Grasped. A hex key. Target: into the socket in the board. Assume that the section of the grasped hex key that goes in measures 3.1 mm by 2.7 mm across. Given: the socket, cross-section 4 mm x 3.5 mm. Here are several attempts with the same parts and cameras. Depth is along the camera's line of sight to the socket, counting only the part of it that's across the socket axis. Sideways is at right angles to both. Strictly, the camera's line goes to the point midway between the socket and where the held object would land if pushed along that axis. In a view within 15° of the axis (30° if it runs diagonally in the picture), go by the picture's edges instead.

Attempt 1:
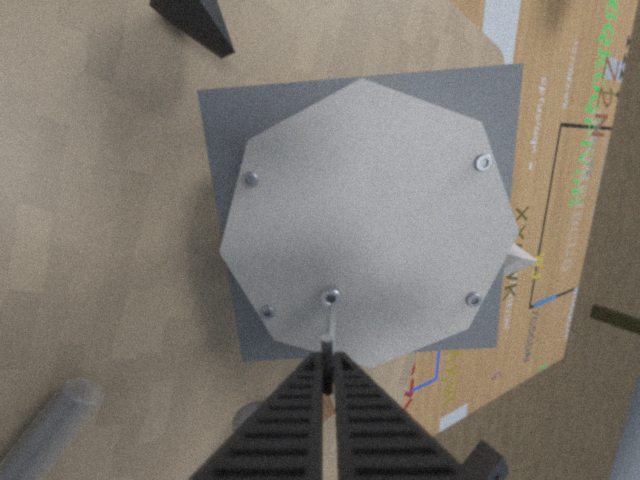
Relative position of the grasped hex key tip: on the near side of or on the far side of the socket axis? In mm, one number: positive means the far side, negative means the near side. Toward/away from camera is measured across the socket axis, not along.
-1.1

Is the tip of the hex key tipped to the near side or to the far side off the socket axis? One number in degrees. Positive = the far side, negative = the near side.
0

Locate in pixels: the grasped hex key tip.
[331, 307]

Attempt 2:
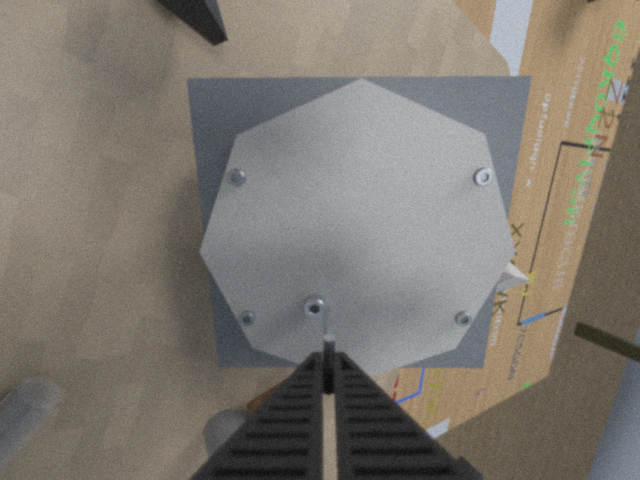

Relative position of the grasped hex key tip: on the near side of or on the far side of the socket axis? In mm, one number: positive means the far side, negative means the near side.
-1.3

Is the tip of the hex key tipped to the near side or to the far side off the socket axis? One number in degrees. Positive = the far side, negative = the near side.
0

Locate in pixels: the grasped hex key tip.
[326, 308]

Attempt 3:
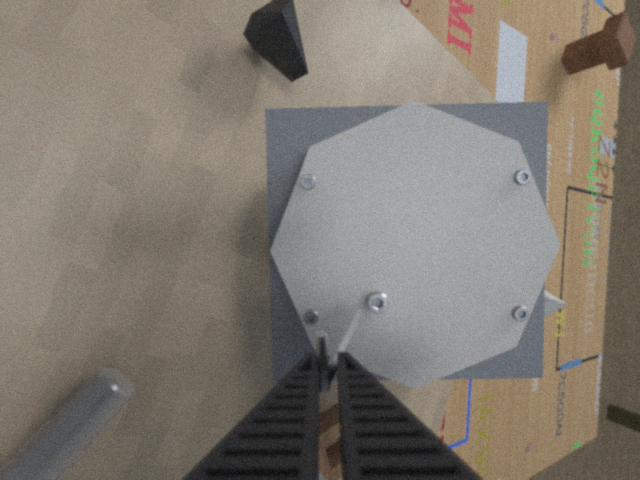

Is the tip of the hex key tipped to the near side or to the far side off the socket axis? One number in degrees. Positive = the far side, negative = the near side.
-2

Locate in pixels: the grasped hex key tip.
[359, 312]

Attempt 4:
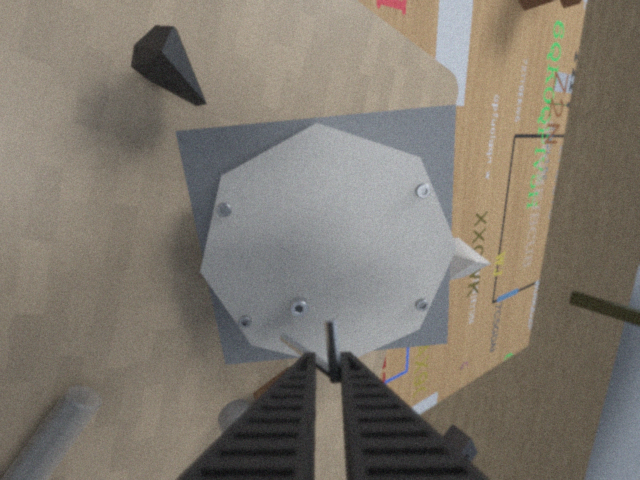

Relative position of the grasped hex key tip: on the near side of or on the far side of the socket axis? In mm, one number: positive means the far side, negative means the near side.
-5.3

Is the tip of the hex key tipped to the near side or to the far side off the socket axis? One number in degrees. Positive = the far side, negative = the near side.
22

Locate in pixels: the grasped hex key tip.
[283, 336]

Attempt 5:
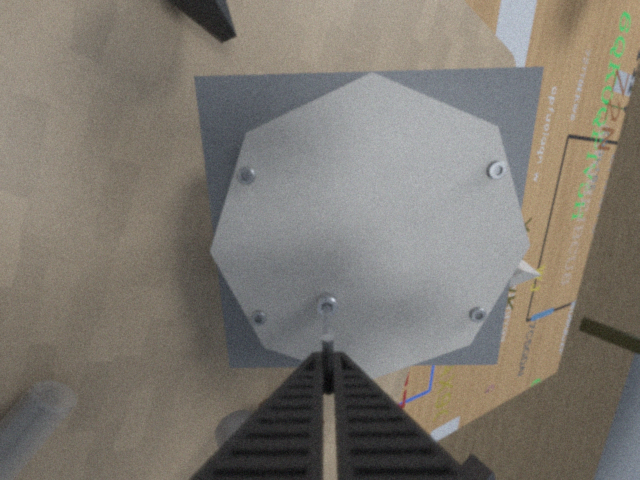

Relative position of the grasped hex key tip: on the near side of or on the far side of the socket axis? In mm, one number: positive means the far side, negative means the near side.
0.0

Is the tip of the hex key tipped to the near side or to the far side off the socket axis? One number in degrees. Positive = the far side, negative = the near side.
0

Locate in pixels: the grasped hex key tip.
[327, 308]

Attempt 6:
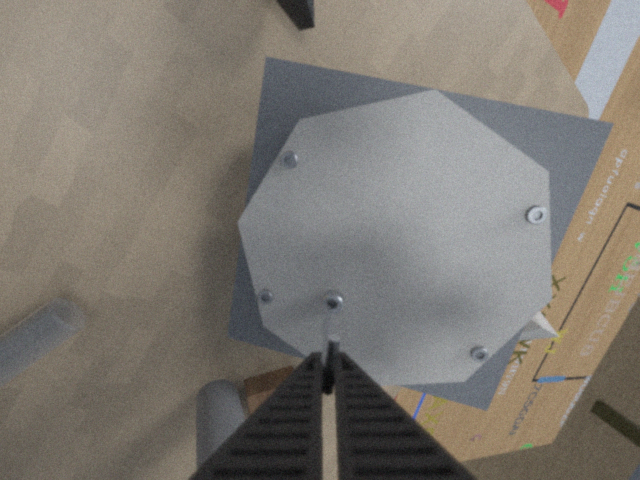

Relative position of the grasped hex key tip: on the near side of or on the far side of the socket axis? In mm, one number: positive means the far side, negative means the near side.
0.6

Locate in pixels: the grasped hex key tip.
[326, 308]

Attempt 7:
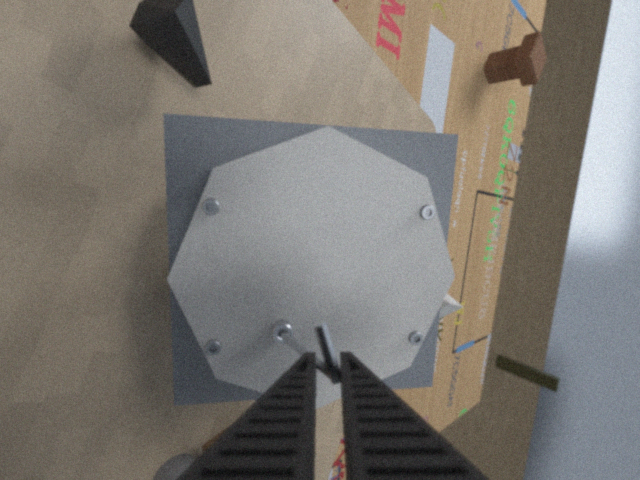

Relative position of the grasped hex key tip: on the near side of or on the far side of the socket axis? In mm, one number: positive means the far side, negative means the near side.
-2.6

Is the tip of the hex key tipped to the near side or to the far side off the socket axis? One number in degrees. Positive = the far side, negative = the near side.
9

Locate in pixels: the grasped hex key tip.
[284, 336]

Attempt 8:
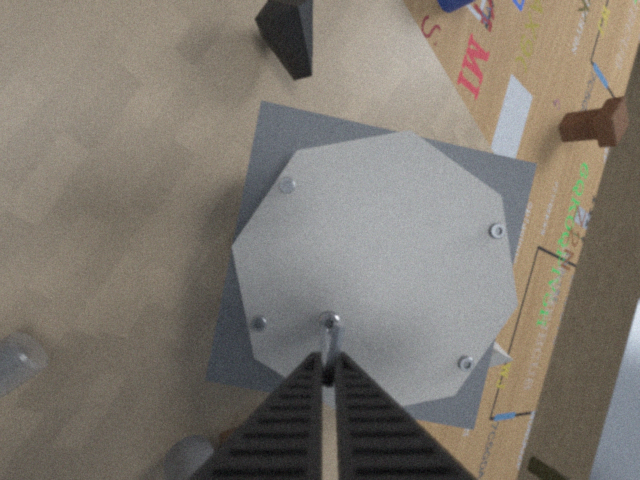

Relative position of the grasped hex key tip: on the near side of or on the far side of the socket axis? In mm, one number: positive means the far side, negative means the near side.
0.2

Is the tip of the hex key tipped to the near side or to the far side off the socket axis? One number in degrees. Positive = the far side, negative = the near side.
0

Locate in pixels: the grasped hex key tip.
[322, 328]
